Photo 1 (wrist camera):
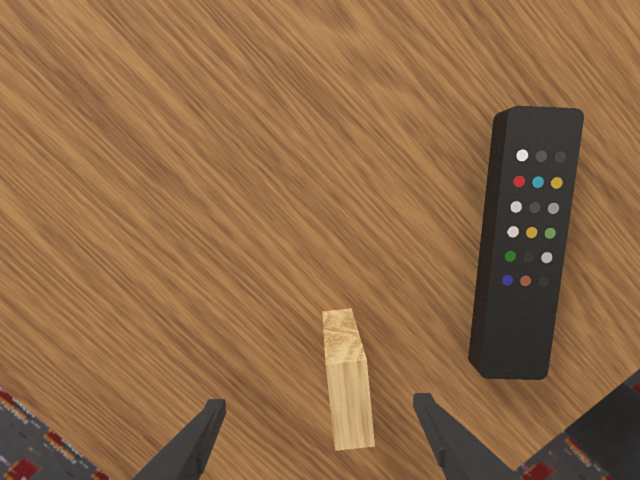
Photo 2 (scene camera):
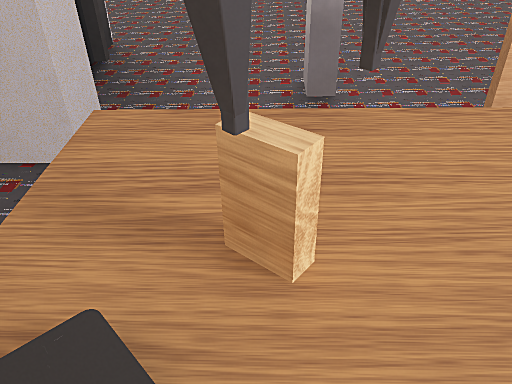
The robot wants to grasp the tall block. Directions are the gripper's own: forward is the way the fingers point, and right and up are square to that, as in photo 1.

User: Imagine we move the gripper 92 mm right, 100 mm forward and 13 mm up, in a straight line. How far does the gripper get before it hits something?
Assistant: About 70 mm
